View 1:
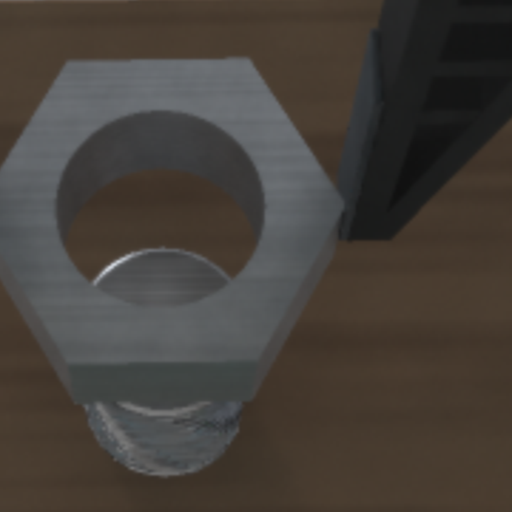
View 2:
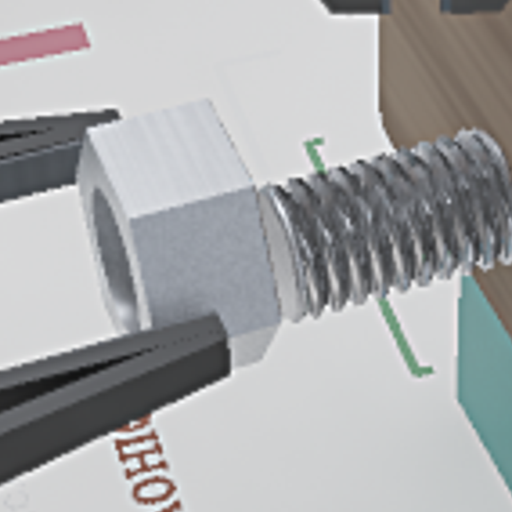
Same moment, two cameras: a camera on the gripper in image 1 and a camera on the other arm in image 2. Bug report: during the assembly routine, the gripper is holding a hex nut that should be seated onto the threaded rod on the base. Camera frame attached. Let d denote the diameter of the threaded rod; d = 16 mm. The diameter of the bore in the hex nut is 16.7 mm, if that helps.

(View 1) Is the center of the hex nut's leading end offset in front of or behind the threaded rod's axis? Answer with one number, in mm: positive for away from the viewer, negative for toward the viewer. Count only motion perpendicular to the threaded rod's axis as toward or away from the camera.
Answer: 5.2
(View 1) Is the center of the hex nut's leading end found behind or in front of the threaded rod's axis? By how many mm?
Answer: 5.2 mm behind
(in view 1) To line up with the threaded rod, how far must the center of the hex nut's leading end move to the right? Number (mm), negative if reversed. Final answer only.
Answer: 0.1
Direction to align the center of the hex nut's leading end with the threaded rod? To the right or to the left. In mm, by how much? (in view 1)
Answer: 0.1 mm right
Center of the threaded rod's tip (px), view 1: (163, 329)
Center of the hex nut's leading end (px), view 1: (161, 259)
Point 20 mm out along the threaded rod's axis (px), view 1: (162, 260)
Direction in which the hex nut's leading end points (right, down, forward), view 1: [0.01, 0.30, 0.95]
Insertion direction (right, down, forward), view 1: [0.01, 0.30, 0.95]
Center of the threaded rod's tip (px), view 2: (274, 256)
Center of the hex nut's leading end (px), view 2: (236, 230)
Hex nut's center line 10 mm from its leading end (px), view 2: (148, 254)
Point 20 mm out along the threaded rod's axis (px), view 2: (98, 305)
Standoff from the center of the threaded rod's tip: 4.1 mm
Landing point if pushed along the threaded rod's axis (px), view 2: (272, 220)
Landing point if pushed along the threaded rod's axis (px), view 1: (161, 273)
